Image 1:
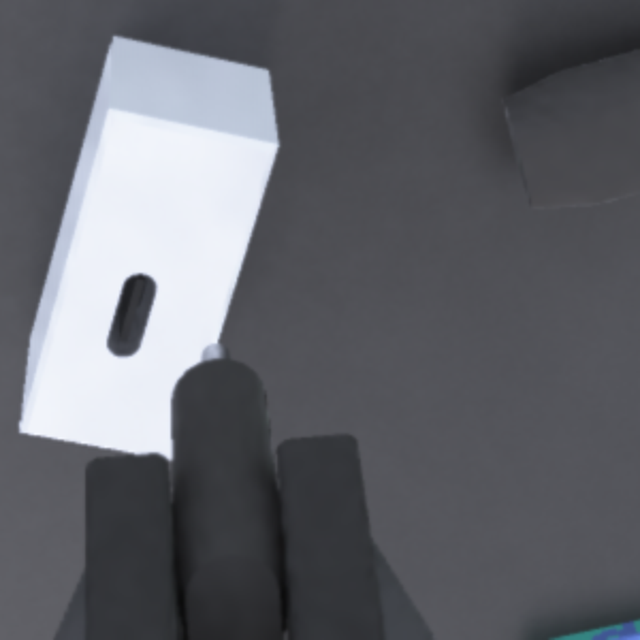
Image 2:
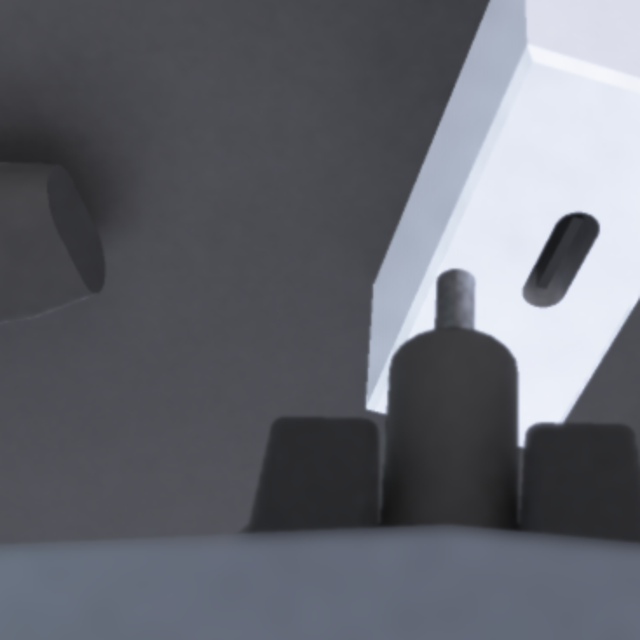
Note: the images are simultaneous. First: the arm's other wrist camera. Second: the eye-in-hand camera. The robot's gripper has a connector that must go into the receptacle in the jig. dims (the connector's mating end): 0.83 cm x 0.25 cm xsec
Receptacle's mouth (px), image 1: (131,315)
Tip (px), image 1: (217,385)
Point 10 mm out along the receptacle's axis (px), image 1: (130,385)
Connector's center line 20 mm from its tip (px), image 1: (227,526)
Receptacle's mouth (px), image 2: (560,261)
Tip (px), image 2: (455,310)
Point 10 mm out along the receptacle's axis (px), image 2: (565,362)
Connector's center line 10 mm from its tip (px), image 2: (451,433)
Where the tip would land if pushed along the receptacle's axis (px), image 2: (455,232)
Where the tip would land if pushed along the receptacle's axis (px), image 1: (214,332)
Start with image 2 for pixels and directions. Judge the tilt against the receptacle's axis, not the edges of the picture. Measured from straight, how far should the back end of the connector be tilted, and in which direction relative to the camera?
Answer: 6°, toward the camera
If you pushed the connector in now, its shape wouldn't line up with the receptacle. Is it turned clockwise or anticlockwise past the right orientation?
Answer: It's turned anticlockwise past it.
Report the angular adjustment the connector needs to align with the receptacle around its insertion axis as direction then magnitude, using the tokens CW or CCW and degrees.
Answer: CW 18
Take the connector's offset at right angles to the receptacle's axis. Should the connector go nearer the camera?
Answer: No
